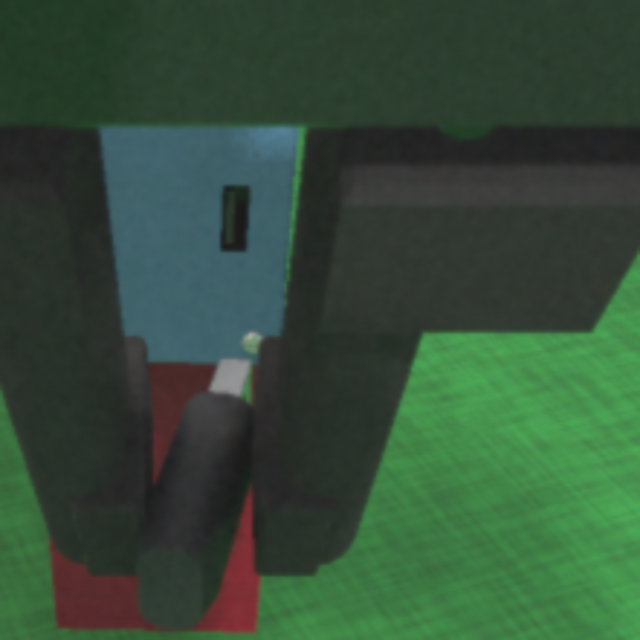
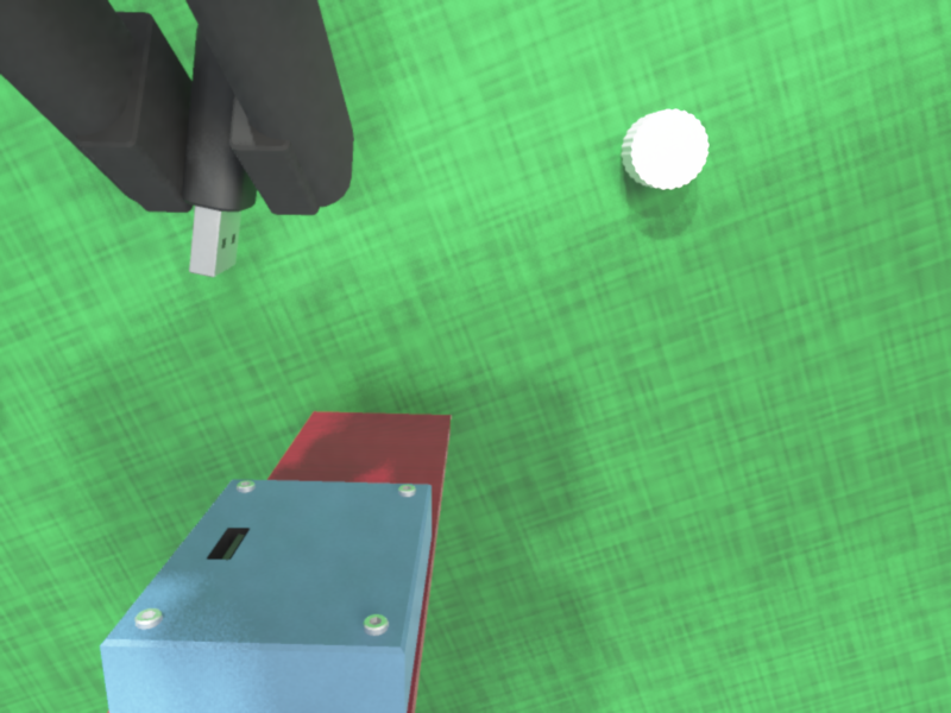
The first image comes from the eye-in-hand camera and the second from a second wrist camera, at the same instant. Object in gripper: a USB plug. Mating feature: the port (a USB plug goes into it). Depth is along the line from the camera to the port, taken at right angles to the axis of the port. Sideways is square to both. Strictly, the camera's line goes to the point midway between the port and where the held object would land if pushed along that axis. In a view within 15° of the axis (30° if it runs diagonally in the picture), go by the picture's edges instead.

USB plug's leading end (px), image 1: (235, 396)
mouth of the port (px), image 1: (235, 219)
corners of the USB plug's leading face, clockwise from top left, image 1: (220, 357), (251, 360), (249, 433), (219, 429)
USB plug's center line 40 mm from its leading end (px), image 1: (178, 562)
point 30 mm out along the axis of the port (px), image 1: (238, 303)
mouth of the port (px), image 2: (229, 542)
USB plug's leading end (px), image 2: (213, 268)
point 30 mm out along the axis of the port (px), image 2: (217, 404)
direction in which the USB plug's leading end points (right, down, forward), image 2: [-0.21, 0.93, 0.30]
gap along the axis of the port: 56.3 mm
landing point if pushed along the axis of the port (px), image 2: (234, 541)
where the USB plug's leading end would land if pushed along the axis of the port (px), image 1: (229, 222)
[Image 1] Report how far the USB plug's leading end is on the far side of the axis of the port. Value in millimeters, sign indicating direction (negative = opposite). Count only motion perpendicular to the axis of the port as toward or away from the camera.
0.4
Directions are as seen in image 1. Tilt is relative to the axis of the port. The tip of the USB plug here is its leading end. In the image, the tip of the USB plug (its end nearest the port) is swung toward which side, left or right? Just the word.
right
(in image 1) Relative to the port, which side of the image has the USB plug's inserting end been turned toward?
Right
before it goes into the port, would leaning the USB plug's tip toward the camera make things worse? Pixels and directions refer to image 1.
no
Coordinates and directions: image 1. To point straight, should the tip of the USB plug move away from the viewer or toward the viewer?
toward
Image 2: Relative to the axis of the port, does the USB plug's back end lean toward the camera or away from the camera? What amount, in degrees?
toward, 6 degrees
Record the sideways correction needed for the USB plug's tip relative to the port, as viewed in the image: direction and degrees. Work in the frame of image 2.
Right, 9°
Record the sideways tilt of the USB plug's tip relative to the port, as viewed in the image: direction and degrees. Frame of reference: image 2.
Left, 9°
